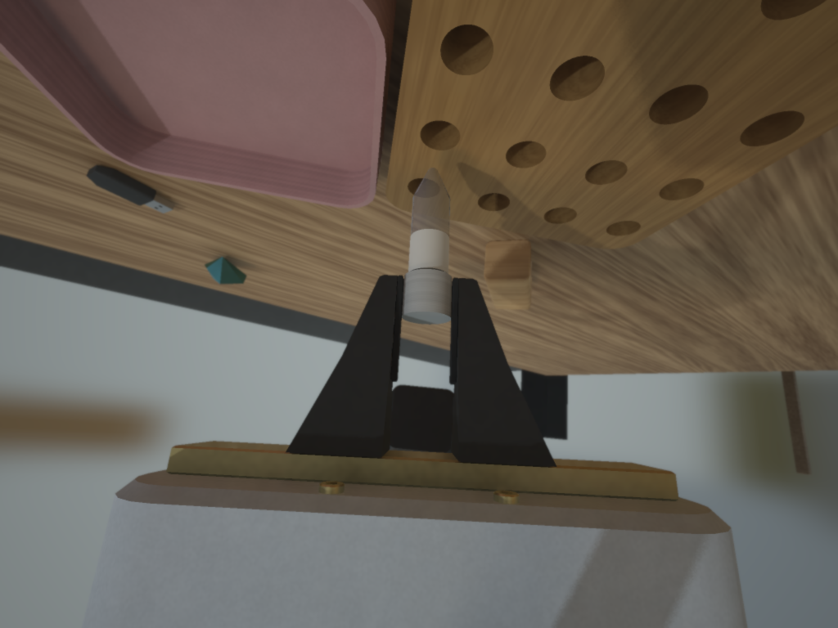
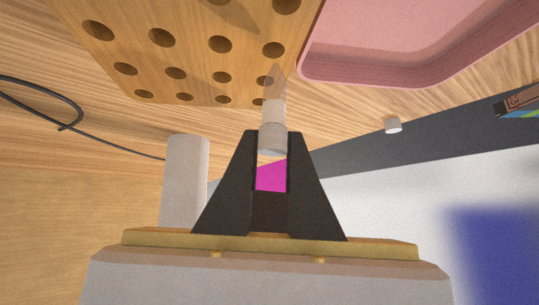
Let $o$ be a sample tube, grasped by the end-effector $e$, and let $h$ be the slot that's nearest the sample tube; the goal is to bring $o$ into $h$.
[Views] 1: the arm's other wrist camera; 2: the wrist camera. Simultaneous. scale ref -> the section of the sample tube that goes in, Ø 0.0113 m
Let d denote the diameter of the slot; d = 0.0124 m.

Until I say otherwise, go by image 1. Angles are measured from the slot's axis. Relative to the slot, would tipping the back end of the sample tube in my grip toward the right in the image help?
No

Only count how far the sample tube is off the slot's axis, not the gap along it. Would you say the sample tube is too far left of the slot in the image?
Yes

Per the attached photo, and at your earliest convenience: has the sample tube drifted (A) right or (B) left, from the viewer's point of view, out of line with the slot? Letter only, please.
B

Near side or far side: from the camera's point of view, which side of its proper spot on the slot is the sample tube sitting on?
Far side

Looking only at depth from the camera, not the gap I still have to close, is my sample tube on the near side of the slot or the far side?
It's on the far side.
